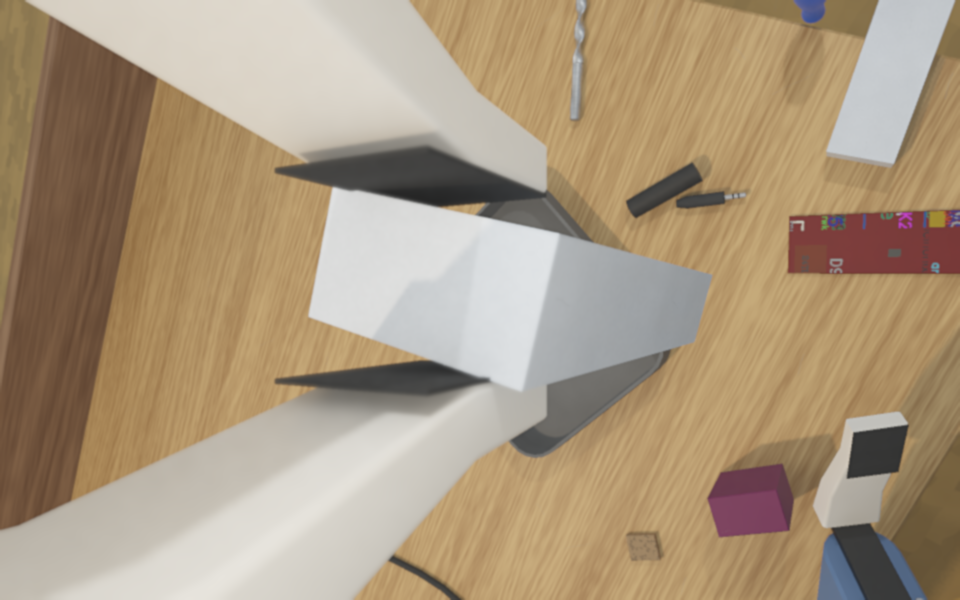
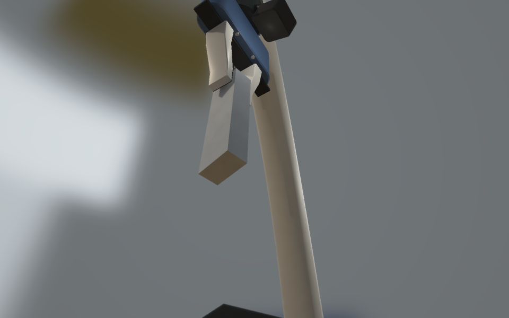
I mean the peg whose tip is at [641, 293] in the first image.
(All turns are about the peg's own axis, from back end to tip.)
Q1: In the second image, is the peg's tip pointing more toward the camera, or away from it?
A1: toward

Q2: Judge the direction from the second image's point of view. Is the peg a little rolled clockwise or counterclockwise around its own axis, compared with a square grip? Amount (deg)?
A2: 14° counterclockwise

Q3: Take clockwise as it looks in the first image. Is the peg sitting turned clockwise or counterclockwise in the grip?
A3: clockwise

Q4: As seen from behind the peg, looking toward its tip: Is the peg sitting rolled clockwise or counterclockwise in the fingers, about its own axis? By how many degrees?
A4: 14° clockwise

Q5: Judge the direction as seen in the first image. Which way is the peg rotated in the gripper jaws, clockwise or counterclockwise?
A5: clockwise
